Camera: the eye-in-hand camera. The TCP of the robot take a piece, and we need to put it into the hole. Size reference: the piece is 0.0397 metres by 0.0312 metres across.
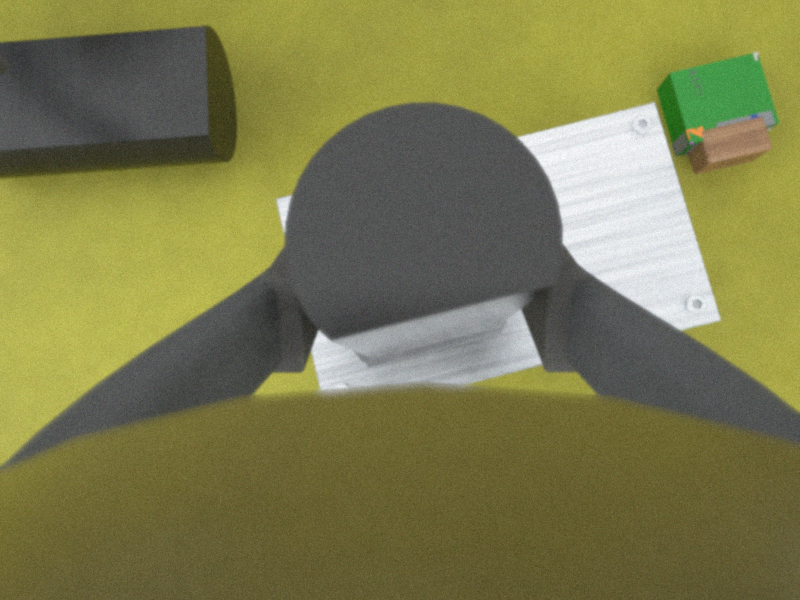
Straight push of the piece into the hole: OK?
Yes. It's lined up and straight, so guide it straight in.
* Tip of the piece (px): (423, 300)
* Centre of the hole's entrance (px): (422, 298)
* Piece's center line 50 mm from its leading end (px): (423, 270)
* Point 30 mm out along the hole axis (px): (420, 283)
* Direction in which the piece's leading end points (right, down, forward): [0.03, 0.11, 0.99]
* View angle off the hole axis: 6°
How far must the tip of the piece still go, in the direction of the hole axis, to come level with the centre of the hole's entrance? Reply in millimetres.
Can't tell exactly from nearly end-on: about 0 to 6 mm. A look from the side would help.
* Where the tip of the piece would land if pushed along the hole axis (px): (423, 300)
